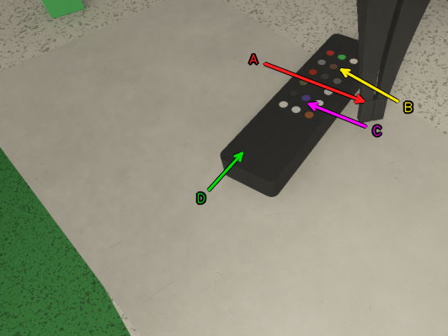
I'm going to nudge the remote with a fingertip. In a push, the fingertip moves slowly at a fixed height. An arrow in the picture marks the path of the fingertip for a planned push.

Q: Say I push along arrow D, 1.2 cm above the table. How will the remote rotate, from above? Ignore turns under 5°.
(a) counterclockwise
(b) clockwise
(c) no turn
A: c
